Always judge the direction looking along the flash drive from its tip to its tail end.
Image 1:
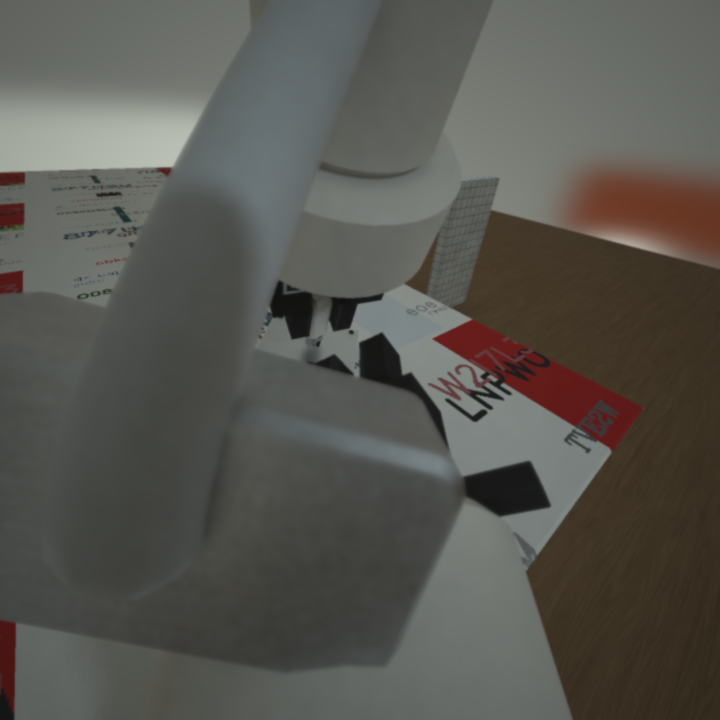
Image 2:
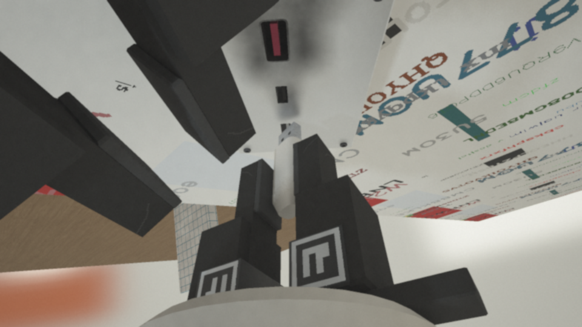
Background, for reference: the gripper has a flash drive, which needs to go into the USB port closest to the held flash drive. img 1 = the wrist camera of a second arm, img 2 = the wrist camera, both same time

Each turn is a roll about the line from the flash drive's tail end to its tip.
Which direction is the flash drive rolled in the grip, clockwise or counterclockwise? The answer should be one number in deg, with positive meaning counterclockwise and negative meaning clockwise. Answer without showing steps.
-19
